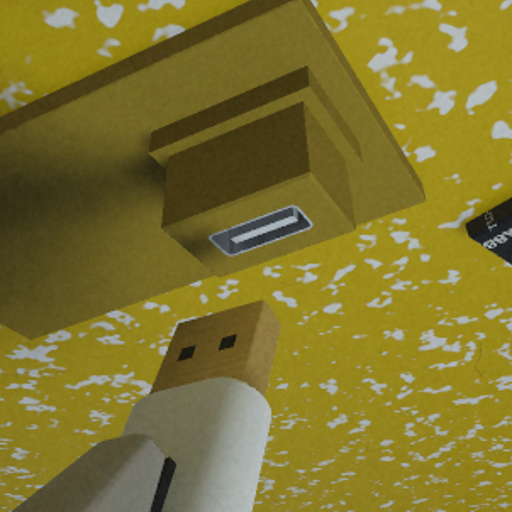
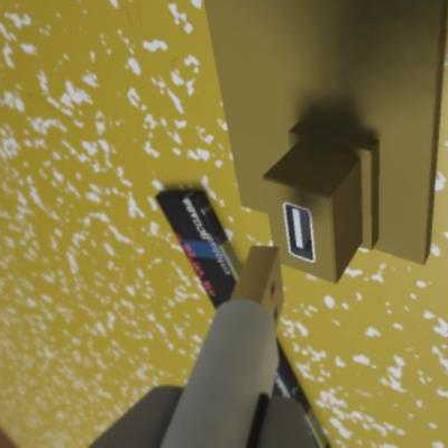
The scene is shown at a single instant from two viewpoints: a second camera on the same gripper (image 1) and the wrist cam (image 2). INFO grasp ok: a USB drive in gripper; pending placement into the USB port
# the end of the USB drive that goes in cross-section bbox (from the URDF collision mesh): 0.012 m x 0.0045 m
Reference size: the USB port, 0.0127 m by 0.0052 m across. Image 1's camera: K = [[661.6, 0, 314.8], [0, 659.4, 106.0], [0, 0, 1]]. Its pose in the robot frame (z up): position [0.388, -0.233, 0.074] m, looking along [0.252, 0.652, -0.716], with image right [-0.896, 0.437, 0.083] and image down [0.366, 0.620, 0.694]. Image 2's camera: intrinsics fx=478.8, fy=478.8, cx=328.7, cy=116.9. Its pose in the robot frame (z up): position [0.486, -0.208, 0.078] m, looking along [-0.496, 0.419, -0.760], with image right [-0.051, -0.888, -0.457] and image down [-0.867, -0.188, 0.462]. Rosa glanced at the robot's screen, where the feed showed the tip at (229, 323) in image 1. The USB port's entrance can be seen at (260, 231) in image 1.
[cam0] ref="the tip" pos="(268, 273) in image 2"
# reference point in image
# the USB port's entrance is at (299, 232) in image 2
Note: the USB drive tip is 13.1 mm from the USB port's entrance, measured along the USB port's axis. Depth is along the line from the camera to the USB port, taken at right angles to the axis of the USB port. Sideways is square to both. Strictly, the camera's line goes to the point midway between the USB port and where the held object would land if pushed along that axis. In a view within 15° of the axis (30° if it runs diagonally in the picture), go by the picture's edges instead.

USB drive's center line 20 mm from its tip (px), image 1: (177, 485)
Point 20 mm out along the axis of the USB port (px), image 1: (265, 379)
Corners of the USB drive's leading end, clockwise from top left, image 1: (177, 322), (264, 297), (282, 325), (195, 348)
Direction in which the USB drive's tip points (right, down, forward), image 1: [0.12, -0.45, 0.88]
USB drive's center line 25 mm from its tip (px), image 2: (218, 431)
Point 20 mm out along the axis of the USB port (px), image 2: (235, 315)
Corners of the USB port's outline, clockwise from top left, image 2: (284, 203), (309, 210), (313, 261), (290, 253)
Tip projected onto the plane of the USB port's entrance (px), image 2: (308, 222)
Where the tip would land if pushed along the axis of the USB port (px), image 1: (230, 231)
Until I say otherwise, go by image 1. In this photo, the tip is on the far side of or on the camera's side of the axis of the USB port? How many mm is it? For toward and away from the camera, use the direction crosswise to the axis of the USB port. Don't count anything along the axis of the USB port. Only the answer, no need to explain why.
Camera's side, 0.1 mm
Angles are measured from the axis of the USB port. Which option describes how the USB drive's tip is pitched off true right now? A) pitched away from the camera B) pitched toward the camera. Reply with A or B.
A
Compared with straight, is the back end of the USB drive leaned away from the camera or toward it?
Toward the camera
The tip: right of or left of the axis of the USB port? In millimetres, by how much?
Left, 4.0 mm
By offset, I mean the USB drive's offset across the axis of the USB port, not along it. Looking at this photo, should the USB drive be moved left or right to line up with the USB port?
It should be moved right.
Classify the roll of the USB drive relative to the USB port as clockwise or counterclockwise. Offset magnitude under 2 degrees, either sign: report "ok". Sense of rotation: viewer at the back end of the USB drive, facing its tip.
ok
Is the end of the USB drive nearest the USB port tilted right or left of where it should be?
right
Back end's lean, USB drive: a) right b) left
b
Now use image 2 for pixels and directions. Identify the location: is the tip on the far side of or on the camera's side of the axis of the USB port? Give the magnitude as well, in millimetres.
Camera's side, 4.0 mm
